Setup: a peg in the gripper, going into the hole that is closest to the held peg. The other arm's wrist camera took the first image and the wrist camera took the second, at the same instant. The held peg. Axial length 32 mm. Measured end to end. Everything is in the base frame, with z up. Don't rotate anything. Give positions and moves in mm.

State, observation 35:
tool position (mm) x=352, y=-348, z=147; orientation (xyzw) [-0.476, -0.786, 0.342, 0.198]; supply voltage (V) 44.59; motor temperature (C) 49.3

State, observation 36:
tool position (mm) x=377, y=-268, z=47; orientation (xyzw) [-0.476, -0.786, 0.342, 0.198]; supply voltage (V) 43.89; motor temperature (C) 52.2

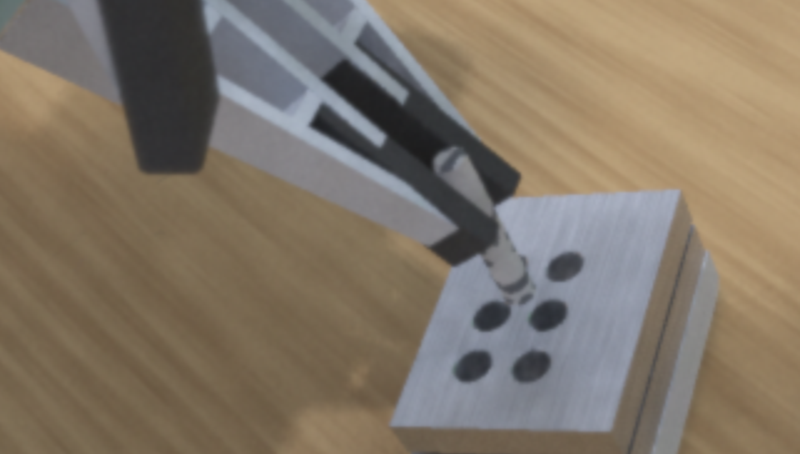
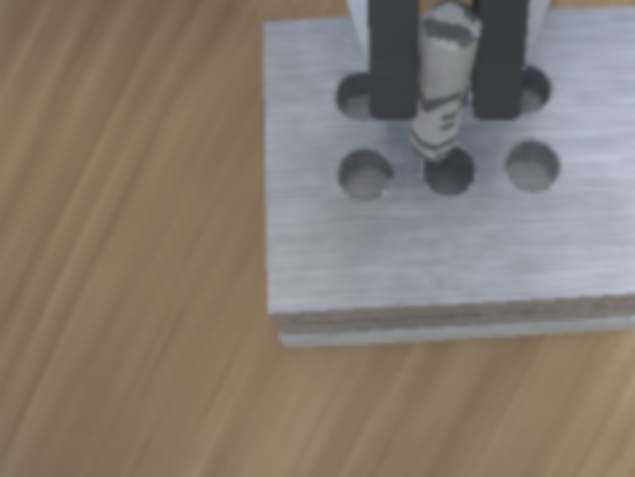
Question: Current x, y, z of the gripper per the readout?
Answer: x=377, y=-268, z=47

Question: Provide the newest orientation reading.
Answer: [-0.476, -0.786, 0.342, 0.198]

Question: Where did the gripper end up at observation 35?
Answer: x=352, y=-348, z=147

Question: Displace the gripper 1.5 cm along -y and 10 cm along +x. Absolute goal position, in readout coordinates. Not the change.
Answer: x=477, y=-283, z=47
